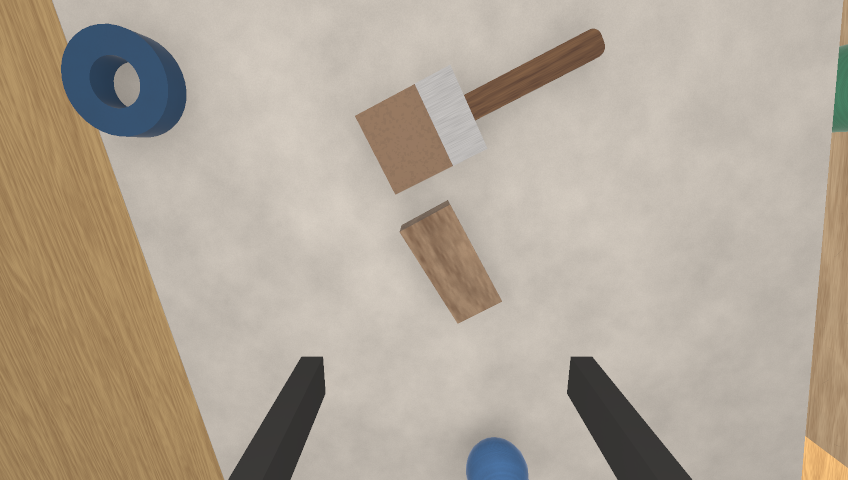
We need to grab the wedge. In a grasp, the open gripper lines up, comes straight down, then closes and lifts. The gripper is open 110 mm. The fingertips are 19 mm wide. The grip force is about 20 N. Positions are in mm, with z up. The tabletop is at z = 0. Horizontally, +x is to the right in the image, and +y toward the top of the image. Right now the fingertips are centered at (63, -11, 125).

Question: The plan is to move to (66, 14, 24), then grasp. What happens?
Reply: The fingers miss it, and close on air.

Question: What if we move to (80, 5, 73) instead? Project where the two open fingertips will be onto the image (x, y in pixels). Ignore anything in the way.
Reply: (376, 298) and (566, 298)

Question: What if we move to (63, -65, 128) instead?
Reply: (330, 478) and (560, 479)

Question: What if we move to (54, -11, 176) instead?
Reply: (254, 469) and (601, 469)

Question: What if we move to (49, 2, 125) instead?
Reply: (290, 348) and (538, 348)

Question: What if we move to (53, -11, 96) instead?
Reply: (320, 341) and (528, 342)

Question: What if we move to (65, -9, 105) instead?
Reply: (339, 348) and (558, 348)

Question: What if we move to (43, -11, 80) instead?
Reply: (309, 328) and (502, 328)

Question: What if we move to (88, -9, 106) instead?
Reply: (384, 349) and (604, 349)
